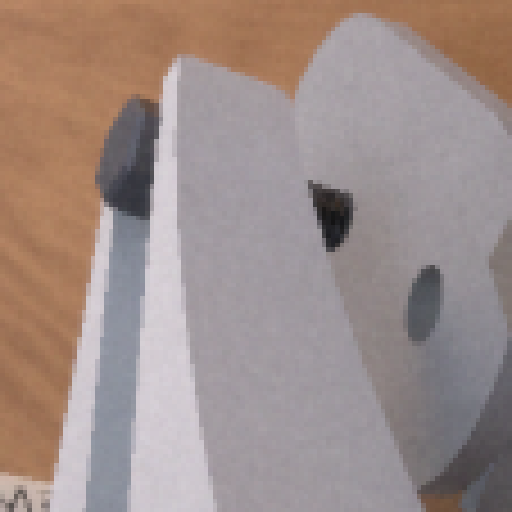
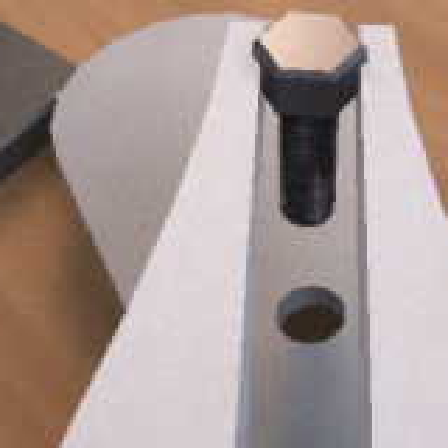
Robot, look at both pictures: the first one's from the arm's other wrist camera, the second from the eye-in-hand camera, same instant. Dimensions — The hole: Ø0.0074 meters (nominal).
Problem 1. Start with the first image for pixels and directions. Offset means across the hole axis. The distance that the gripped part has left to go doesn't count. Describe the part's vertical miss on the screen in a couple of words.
Too far up
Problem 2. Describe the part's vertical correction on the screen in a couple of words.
Move it down
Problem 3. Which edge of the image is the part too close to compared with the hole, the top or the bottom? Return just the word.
top
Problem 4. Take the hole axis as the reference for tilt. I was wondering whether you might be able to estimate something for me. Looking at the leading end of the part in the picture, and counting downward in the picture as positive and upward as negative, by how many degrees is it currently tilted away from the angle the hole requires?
+5°
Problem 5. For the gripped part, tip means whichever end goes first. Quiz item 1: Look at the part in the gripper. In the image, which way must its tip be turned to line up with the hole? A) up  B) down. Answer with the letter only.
A
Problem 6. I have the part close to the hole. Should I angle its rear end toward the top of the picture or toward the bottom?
Bottom
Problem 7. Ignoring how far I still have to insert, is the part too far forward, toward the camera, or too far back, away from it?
It's too far back.
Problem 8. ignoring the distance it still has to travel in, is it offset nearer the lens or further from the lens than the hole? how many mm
further from the lens, 6.3 mm
